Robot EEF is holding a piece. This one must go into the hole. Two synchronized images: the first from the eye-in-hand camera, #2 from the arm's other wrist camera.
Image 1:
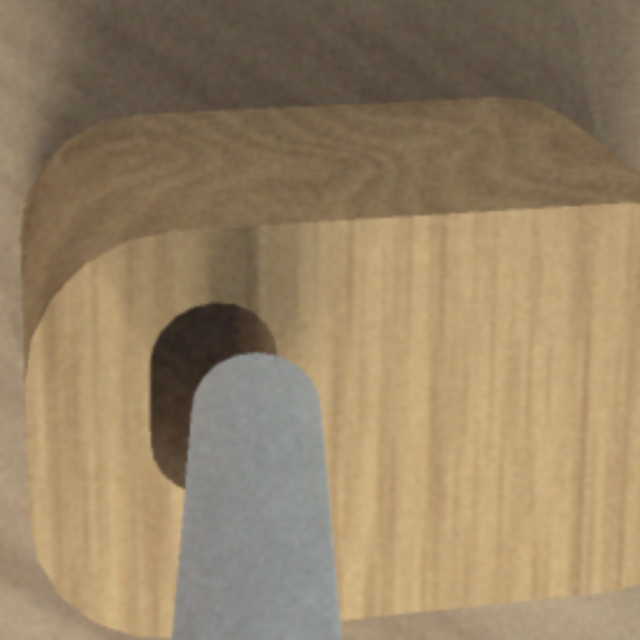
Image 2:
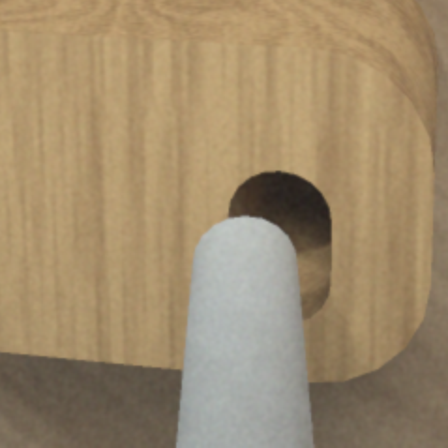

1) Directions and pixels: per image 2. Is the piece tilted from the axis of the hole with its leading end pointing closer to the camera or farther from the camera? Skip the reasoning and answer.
Farther

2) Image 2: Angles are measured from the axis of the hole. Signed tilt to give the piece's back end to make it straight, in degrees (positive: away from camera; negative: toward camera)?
+3°

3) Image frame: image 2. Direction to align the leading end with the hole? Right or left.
Right

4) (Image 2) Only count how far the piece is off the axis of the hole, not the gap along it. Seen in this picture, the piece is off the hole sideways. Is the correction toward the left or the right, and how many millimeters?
Toward the right, 1.8 mm

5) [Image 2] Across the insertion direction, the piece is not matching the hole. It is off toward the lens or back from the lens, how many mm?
Back from the lens, 0.7 mm.

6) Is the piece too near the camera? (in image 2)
No

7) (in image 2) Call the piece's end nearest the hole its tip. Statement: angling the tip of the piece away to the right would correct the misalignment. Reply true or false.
true

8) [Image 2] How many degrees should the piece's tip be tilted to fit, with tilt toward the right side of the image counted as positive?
9°

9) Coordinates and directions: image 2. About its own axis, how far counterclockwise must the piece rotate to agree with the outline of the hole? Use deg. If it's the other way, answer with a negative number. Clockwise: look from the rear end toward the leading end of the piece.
0
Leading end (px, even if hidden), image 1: (256, 446)
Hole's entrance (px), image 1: (214, 399)
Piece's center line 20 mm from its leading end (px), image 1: (256, 627)
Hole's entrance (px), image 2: (279, 248)
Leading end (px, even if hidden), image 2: (245, 292)
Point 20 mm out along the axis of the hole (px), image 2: (242, 372)
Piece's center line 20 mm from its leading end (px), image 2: (245, 438)
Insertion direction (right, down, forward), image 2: [0.17, -0.20, 0.97]
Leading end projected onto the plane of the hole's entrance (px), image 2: (259, 249)
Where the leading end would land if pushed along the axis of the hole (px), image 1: (239, 394)
